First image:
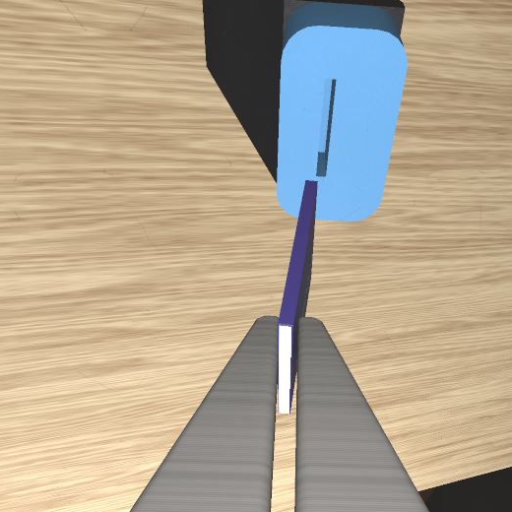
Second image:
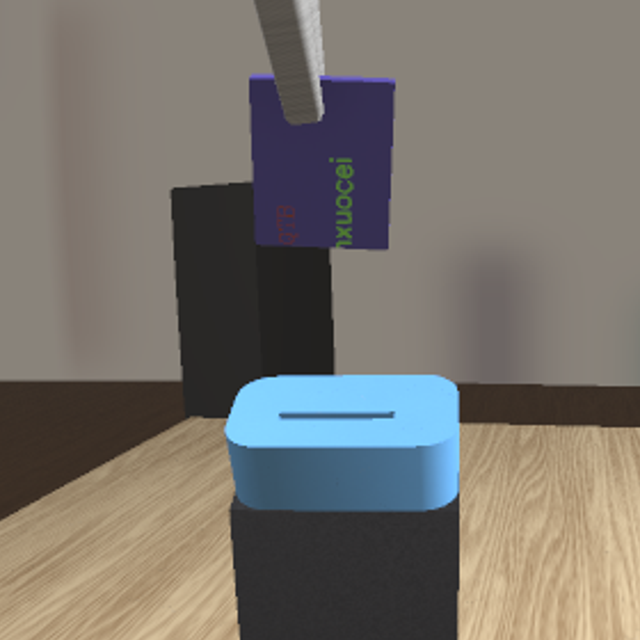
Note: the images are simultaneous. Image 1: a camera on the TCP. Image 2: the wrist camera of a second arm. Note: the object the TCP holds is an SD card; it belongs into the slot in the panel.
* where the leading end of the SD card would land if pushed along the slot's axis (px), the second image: [339, 426]
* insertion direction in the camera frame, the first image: [0.01, -0.71, 0.70]
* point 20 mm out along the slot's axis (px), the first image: [327, 174]
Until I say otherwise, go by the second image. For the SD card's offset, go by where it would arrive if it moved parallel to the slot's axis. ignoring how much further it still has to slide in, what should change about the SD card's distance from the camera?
make it farther
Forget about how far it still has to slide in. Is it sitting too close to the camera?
Yes
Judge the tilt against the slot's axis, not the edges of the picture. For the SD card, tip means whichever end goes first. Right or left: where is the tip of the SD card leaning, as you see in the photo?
left
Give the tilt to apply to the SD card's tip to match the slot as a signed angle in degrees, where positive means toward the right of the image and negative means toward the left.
+5°
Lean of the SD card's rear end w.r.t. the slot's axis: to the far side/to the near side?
near side
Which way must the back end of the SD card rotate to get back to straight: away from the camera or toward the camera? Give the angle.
Away from the camera, 7°
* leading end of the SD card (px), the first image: [308, 232]
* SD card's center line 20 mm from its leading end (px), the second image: [321, 143]
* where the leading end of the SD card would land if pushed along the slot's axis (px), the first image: [308, 134]
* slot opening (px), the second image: [335, 415]
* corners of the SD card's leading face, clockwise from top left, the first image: [305, 179], [317, 180], [311, 277], [301, 276]
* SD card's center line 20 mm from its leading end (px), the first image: [294, 313]
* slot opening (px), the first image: [325, 131]
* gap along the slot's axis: 39.5 mm
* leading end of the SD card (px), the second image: [321, 245]
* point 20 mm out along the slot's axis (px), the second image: [327, 330]
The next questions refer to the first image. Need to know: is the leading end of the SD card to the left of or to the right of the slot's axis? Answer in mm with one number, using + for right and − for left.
-4.0
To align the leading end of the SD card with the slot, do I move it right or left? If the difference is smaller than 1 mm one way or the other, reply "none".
right
